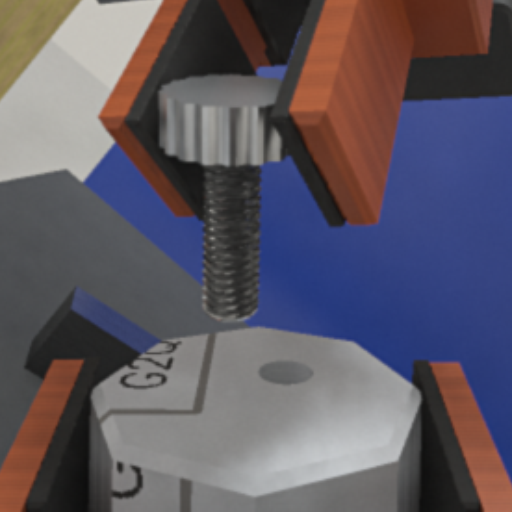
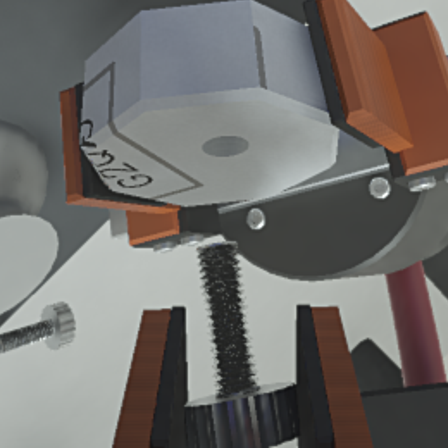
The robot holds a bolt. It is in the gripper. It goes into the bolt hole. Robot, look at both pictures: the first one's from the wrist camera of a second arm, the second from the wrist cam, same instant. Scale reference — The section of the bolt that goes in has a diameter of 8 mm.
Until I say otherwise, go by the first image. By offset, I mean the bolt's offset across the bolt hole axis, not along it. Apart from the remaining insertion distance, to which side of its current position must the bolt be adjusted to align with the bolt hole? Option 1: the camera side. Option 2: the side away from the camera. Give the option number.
2
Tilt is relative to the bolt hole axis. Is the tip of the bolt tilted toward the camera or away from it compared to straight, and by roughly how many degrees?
Away from the camera, 11.4°
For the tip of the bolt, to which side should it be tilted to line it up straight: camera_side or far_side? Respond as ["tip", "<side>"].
["tip", "camera_side"]
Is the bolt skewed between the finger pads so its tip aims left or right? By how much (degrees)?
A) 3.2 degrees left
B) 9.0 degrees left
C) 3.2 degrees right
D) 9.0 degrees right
B
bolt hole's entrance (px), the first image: [285, 372]
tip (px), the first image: [230, 307]
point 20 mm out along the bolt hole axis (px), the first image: [288, 242]
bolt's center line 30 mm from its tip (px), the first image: [233, 99]
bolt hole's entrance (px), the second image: [225, 146]
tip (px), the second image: [216, 245]
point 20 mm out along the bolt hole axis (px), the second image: [233, 260]
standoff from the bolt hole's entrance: 13.3 mm
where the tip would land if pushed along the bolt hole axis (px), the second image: [212, 176]
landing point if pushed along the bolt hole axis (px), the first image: [228, 403]
